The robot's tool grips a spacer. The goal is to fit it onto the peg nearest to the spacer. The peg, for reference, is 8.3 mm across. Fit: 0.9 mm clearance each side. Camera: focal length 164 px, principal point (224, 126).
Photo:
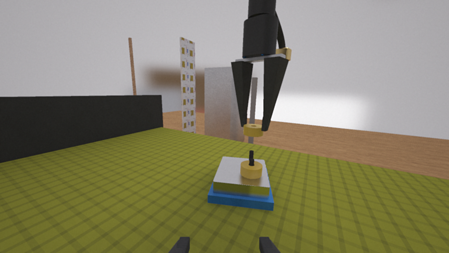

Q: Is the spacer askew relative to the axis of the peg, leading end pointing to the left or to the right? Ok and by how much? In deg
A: 0°
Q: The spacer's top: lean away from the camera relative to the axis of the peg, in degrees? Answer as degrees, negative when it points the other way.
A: 0
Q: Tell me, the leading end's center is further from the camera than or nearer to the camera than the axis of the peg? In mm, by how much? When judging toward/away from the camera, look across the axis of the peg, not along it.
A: Can't tell exactly from this view: probably between 17.0 mm nearer and 5.0 mm further. I'd look again from closer, or from another side.
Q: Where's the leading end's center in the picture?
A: (253, 134)
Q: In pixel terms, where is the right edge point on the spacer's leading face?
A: (263, 135)
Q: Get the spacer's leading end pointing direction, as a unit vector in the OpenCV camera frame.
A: [-0.03, 0.98, 0.22]
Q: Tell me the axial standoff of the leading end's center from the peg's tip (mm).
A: 33.0
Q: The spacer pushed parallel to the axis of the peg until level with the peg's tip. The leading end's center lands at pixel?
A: (252, 150)
